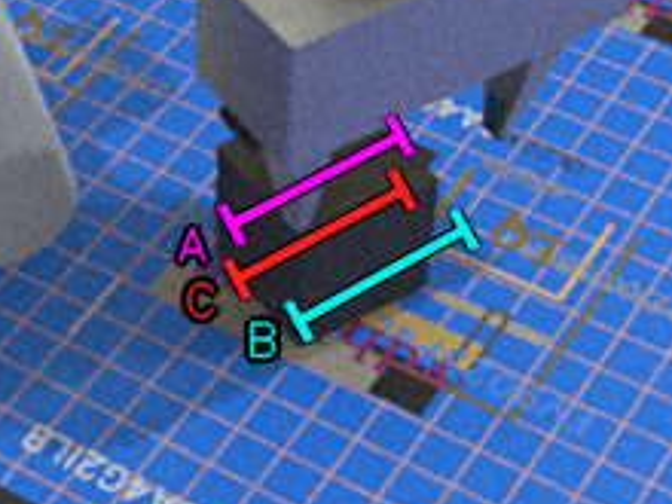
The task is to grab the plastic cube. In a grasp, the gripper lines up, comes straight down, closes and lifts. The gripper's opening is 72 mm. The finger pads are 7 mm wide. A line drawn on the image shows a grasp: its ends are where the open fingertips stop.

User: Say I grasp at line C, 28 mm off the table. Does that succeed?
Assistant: Yes
